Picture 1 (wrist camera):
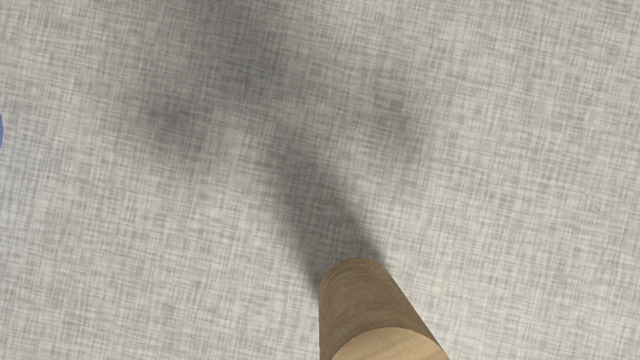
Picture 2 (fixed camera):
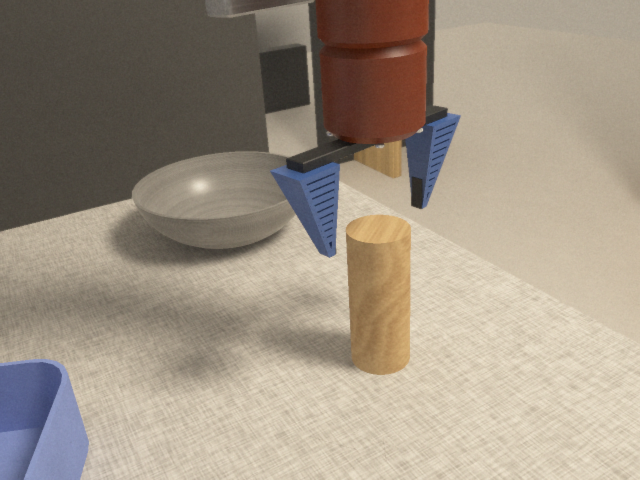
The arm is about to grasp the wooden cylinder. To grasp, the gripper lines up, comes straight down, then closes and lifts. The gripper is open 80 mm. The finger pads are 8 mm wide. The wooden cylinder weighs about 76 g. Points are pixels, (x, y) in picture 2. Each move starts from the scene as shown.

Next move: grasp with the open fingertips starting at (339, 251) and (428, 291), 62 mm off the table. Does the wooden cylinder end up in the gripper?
Yes.

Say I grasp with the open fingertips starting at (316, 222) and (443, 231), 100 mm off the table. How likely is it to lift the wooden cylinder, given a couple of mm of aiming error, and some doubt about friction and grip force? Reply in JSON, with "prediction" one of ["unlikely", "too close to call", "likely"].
{"prediction": "too close to call"}

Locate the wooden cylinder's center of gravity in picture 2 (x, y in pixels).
(379, 295)

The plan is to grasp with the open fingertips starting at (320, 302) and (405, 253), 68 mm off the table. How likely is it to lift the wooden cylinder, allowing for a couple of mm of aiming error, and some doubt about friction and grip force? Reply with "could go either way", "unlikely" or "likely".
likely

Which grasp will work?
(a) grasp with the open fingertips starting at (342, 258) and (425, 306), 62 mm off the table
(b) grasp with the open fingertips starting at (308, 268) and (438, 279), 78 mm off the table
(a)

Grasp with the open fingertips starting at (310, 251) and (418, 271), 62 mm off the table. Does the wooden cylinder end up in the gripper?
No.

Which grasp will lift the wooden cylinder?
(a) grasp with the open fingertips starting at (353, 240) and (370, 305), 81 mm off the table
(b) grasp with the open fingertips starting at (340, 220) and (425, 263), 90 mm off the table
(b)

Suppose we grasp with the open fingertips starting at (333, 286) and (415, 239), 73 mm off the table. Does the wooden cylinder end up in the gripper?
Yes

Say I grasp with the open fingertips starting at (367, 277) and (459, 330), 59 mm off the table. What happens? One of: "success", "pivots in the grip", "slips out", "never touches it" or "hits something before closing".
hits something before closing

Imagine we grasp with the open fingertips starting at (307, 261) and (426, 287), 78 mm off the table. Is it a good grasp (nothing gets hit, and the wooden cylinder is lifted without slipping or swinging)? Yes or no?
No

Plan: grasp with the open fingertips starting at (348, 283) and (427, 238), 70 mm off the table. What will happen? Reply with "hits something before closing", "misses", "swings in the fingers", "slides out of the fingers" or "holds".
holds
